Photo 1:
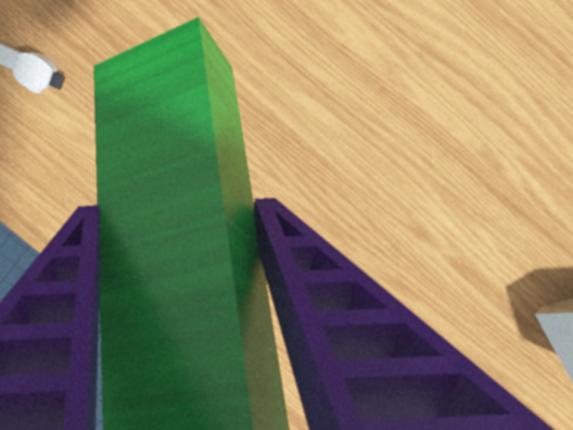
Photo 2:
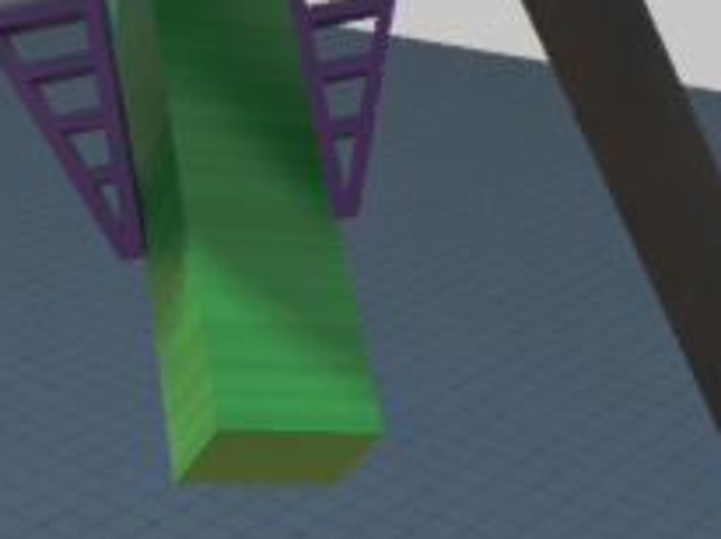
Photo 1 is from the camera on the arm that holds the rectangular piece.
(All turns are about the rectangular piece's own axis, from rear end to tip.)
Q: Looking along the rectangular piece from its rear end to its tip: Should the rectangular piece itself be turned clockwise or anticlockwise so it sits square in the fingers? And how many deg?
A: Clockwise, 30.0°
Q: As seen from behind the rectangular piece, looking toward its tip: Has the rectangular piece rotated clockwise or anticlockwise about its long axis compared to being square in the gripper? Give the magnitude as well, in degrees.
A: Anticlockwise, 30.0°
